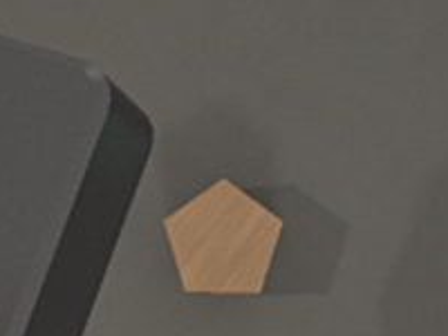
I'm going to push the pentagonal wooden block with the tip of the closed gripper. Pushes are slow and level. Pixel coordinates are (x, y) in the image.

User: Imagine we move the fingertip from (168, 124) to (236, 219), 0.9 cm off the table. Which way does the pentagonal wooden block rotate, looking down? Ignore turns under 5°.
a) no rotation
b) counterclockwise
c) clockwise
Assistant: c
